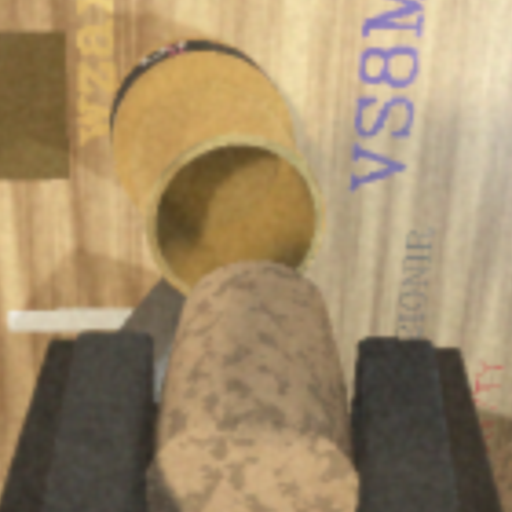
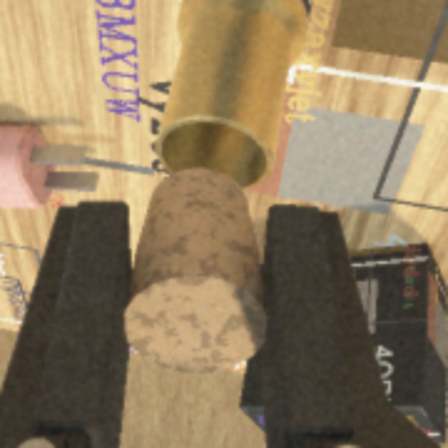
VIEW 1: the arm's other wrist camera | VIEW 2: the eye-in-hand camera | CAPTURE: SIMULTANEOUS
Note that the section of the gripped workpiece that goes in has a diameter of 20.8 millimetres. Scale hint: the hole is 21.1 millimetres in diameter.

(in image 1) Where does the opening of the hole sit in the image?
(236, 224)
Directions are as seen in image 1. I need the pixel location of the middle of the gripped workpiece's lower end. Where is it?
(255, 319)
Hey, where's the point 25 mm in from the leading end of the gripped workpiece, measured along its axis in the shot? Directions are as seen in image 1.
(252, 471)
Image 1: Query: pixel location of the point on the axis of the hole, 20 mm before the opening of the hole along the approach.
(260, 281)
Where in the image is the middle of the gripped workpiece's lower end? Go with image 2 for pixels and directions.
(198, 207)
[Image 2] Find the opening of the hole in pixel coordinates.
(213, 158)
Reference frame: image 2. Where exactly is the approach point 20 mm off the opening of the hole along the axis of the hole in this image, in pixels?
(195, 242)
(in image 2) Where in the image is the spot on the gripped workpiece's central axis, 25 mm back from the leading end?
(196, 311)
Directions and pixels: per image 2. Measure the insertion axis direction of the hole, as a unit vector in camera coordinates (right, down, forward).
[0.18, -0.82, 0.54]
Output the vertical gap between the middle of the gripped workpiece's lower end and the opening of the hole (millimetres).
16.4 mm
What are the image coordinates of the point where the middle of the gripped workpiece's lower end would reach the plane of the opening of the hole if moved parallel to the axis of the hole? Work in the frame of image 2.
(214, 137)
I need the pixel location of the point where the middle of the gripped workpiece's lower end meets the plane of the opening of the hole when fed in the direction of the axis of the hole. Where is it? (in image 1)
(236, 269)
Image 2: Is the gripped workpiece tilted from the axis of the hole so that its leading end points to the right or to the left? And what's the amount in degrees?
left, 7.2°
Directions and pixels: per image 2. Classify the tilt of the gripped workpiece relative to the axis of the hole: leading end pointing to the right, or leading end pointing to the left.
left
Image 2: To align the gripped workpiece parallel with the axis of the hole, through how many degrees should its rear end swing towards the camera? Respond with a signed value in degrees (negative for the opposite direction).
-16.3
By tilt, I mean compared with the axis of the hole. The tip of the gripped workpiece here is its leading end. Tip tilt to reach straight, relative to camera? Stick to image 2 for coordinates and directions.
16.3° toward the camera.
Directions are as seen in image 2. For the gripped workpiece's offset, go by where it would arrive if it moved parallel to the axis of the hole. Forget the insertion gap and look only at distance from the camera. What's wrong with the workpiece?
Too close to the camera.
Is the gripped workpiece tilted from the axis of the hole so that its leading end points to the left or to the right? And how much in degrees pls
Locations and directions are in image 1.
right, 13.8°
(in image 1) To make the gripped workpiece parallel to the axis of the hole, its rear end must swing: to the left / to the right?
right
